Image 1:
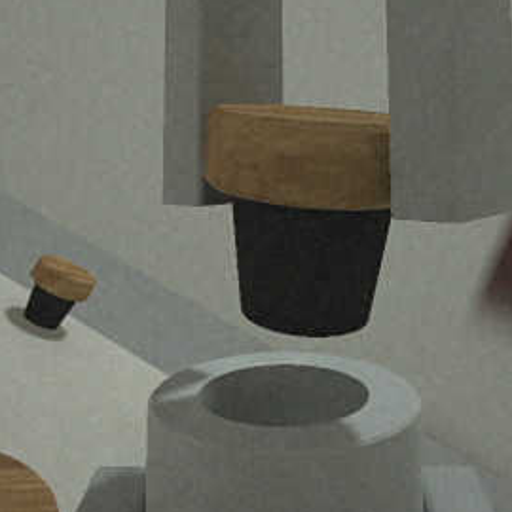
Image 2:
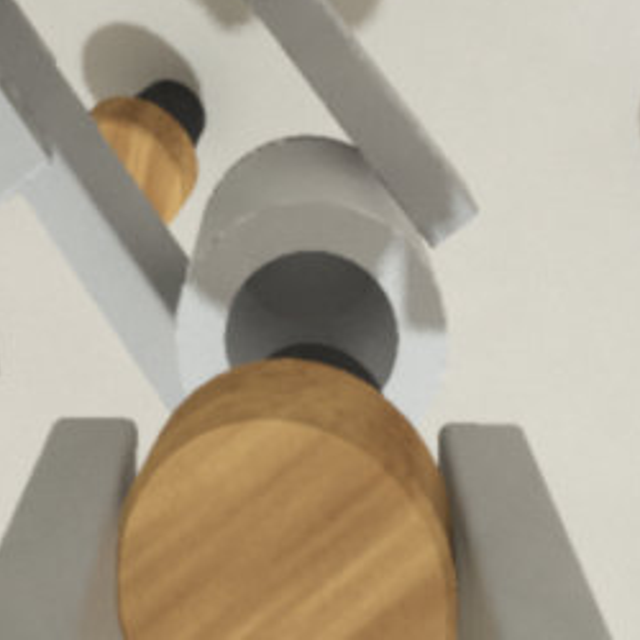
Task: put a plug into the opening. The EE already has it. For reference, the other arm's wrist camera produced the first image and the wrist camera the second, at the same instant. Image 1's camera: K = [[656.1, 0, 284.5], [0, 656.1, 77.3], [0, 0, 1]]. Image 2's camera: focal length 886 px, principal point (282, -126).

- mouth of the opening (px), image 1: (284, 391)
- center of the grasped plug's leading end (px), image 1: (304, 310)
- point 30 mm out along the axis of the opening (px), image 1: (282, 171)
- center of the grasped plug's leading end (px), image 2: (314, 421)
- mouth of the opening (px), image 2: (311, 338)
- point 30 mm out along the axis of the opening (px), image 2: (318, 491)
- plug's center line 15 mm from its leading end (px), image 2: (298, 497)
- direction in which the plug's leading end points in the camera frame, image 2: [0.15, 0.07, 0.99]
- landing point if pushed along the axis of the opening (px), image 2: (312, 377)
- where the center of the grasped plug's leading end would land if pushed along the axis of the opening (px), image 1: (305, 381)
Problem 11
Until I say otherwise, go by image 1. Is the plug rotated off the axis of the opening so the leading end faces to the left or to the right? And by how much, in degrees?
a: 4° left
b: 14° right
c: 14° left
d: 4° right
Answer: a
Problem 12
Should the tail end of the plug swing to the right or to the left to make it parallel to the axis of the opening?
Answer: left
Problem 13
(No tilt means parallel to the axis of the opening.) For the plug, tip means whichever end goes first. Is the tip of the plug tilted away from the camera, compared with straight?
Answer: Yes
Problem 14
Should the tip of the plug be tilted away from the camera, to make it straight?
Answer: No
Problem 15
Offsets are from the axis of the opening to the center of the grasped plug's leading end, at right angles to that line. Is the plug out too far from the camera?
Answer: Yes
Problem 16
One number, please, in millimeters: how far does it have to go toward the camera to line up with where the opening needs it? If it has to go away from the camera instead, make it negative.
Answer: +4 mm
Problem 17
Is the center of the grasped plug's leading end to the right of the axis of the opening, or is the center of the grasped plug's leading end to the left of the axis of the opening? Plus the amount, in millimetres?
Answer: 3 mm right
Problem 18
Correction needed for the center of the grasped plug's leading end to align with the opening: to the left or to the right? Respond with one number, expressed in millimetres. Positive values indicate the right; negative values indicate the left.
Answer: -3
